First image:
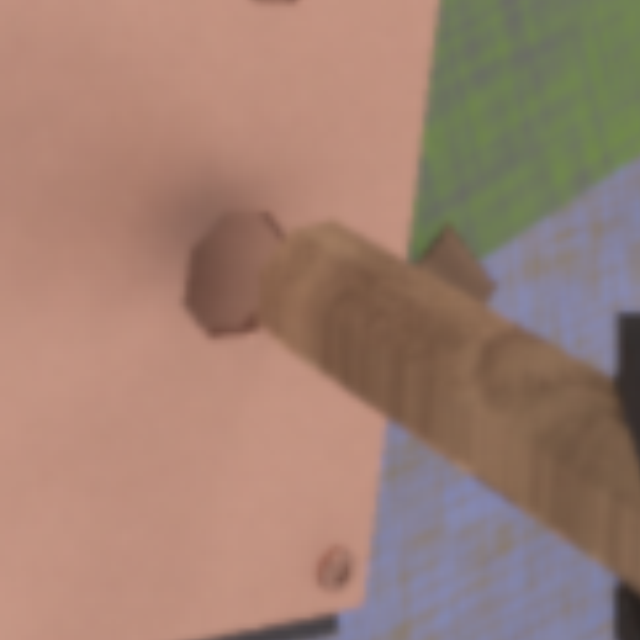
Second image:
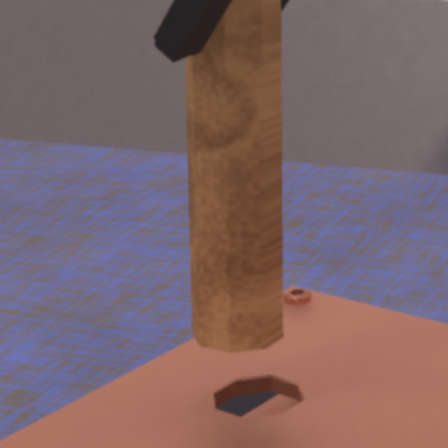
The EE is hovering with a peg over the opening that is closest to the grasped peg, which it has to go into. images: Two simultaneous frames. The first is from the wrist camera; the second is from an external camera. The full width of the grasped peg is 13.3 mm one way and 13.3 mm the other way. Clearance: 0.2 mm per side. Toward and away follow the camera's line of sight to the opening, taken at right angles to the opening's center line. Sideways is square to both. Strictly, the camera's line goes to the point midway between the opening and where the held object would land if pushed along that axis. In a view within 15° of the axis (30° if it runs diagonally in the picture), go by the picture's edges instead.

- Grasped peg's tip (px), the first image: (310, 284)
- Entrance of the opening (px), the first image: (240, 274)
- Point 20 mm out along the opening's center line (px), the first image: (345, 328)
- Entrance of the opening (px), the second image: (257, 395)
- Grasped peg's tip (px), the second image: (237, 336)
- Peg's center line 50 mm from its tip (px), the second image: (232, 15)
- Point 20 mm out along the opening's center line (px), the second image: (250, 279)
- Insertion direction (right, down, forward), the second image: [0.05, 0.93, 0.35]
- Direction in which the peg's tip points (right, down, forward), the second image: [0.01, 0.95, 0.30]
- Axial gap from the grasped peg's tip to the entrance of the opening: 1.1 cm
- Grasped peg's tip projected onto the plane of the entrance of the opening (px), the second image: (241, 397)
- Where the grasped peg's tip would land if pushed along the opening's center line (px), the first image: (256, 257)
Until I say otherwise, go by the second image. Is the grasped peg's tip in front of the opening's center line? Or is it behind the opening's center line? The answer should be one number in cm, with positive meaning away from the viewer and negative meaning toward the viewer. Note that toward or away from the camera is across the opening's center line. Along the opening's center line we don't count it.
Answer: 0.0
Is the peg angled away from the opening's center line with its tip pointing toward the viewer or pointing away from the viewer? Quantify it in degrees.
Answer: Toward, 3 degrees
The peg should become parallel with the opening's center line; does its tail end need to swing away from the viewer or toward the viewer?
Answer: Toward
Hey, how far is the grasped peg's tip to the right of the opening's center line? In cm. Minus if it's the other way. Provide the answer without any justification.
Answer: -0.3
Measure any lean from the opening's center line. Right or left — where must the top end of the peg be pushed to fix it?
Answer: It must be pushed to the left.
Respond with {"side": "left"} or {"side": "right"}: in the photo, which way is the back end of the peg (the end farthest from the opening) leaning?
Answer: {"side": "right"}
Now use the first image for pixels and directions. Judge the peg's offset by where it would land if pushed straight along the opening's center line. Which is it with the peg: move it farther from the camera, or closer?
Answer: Move it closer to the camera, 1 mm.
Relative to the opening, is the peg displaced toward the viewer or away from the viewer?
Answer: Away from the viewer
